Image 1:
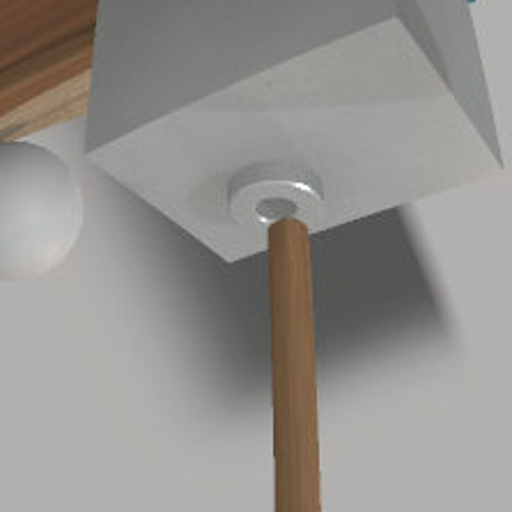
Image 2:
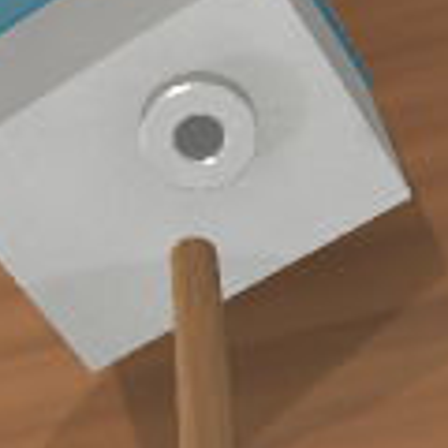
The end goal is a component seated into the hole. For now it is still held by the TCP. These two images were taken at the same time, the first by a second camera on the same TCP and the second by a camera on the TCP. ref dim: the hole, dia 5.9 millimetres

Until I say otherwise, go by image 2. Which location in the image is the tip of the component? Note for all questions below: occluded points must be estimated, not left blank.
(193, 254)

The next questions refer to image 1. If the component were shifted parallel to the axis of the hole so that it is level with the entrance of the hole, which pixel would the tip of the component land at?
(285, 169)

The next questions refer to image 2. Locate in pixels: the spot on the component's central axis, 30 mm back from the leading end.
(206, 404)

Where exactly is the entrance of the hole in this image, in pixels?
(200, 139)

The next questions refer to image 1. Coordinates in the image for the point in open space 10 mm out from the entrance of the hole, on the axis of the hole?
(277, 268)

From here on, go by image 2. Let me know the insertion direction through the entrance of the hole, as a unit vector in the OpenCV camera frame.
[0.03, -0.61, 0.79]

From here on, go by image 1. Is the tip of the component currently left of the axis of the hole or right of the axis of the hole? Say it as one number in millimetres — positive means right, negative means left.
2

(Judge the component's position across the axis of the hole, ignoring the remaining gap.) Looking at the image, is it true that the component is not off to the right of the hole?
No

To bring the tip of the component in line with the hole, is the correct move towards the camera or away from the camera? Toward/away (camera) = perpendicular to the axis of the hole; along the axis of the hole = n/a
away

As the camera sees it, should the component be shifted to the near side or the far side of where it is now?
the far side

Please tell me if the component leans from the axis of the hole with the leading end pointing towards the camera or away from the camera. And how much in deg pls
towards, 1°

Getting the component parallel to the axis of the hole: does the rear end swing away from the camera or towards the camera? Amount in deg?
towards, 1°

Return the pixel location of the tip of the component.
(287, 226)

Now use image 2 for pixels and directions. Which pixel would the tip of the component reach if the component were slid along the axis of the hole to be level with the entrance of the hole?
(190, 215)

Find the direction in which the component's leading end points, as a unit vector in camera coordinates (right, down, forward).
[0.04, -0.59, 0.81]

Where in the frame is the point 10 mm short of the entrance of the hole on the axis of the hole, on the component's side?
(204, 177)

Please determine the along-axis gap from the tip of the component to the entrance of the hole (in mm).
10 mm

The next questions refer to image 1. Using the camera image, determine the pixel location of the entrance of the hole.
(275, 210)
